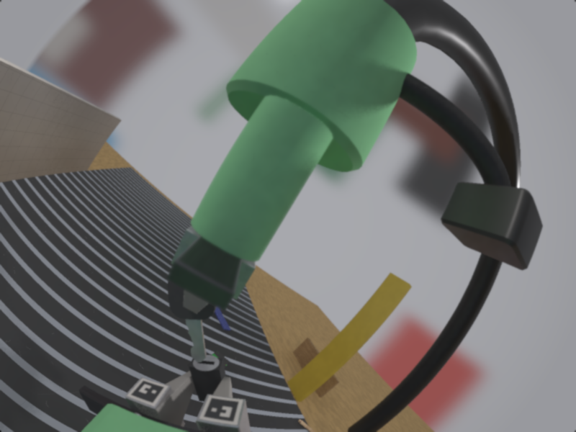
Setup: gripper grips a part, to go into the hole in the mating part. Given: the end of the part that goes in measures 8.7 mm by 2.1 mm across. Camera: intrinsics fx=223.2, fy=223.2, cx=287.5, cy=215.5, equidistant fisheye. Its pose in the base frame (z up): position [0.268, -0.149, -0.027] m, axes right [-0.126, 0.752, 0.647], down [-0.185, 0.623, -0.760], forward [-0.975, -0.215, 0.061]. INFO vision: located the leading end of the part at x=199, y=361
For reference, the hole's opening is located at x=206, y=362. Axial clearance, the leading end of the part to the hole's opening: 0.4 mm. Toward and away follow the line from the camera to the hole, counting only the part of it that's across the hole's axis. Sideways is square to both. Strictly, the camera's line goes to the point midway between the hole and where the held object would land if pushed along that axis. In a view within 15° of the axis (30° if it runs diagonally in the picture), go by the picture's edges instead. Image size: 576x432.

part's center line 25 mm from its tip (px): x=193, y=319
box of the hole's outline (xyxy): [197, 360, 214, 365]
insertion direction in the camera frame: [0.00, 1.00, 0.05]
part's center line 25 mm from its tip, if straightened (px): x=191, y=323
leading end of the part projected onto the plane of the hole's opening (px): x=199, y=361
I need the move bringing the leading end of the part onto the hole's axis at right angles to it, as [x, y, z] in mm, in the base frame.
[-0.8, 2.8, 2.5]
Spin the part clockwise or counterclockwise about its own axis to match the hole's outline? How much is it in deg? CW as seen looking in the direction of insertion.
clockwise, 2°
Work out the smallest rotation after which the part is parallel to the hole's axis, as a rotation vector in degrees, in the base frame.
[-5, 9, 9]
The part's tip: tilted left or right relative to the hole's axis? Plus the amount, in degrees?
left, 3°
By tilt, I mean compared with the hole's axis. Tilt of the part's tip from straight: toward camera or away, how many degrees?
Toward, 14°
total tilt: 14°
